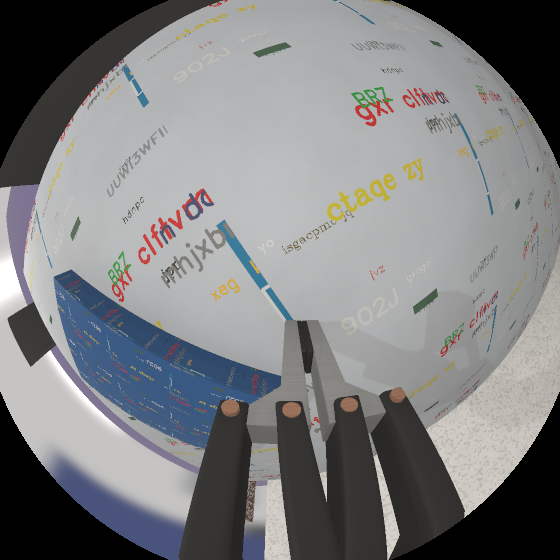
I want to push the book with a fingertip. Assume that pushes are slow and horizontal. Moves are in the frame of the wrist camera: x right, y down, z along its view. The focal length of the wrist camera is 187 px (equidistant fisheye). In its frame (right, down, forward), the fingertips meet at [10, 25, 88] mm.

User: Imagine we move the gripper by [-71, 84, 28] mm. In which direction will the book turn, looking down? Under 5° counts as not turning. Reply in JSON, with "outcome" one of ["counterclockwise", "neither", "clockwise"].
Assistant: {"outcome": "clockwise"}

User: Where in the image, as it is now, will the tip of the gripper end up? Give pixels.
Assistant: [204, 414]

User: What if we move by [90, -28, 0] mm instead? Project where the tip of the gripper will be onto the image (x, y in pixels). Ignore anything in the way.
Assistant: [439, 275]
